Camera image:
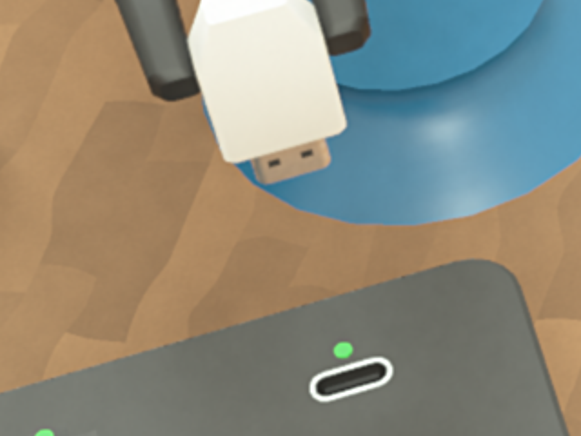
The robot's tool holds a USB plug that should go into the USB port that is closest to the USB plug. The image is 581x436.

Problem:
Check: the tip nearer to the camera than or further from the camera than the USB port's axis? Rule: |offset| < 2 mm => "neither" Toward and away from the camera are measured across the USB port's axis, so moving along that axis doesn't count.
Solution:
neither
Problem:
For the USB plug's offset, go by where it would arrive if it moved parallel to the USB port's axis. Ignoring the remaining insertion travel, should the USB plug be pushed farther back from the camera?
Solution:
Yes.
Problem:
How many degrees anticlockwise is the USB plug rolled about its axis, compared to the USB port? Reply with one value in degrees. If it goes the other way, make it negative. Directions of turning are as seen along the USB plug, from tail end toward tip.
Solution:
0.4
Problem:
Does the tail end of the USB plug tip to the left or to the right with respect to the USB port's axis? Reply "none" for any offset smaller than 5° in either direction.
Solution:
none
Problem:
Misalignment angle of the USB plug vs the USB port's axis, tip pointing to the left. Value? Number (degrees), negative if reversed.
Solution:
0.0
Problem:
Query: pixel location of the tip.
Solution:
(294, 169)
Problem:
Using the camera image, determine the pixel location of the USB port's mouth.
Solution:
(351, 379)
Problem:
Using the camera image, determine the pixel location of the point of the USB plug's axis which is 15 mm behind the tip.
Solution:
(267, 80)
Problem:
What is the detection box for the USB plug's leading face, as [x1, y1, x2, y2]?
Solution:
[256, 153, 330, 185]
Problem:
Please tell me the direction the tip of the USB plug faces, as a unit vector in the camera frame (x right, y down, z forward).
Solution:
[0.05, 0.67, 0.74]
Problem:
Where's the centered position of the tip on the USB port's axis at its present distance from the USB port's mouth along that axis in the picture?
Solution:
(286, 162)
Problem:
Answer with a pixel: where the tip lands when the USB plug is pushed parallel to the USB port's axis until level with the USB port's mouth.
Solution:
(358, 386)
